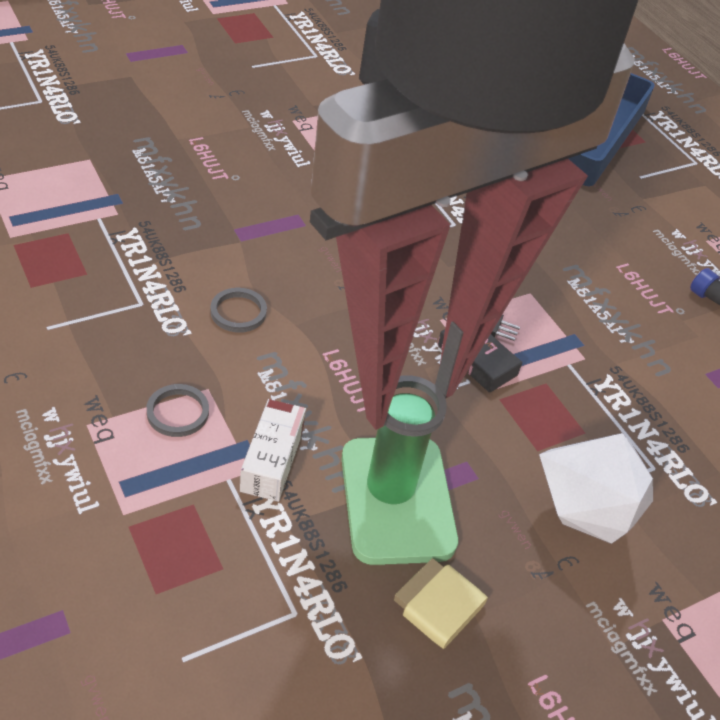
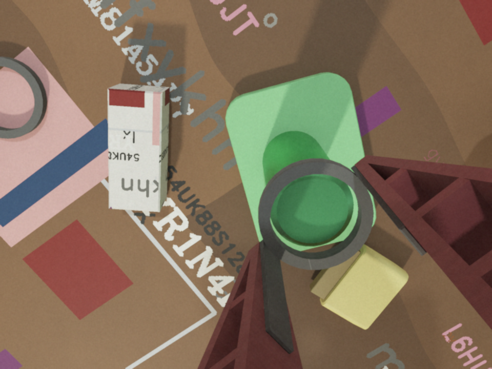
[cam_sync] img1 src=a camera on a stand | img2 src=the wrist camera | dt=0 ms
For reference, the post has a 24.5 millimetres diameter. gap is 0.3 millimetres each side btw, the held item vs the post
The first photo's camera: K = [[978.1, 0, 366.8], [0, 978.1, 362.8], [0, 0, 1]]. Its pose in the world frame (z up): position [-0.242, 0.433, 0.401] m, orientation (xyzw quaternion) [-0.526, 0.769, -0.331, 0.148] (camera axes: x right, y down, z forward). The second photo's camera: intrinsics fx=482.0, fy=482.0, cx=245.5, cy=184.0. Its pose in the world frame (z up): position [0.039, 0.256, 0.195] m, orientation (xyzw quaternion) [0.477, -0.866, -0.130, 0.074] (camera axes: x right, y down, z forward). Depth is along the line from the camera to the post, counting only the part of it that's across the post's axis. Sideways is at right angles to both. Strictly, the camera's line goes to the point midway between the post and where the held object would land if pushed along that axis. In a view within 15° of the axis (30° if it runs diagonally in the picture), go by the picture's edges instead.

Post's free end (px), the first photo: (409, 410)
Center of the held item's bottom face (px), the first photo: (410, 408)
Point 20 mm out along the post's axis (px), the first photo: (416, 381)
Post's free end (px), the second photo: (312, 210)
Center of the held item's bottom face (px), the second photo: (313, 212)
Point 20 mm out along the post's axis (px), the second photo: (323, 238)
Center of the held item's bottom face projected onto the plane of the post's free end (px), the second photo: (312, 210)
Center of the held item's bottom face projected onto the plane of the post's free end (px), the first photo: (409, 410)

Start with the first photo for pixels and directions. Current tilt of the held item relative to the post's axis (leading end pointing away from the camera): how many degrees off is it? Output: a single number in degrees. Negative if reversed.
0

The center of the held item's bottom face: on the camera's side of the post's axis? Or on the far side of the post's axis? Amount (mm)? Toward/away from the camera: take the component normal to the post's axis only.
0.1 mm to the far side

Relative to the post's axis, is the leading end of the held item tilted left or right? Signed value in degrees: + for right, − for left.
0
